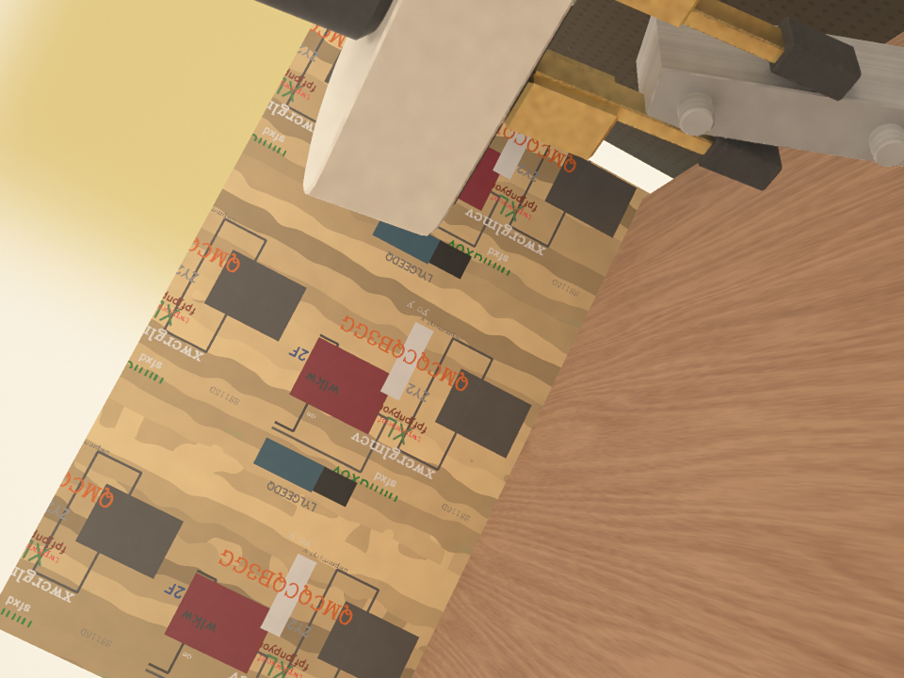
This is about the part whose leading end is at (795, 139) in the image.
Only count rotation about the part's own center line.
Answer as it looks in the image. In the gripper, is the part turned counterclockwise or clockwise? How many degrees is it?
15° counterclockwise
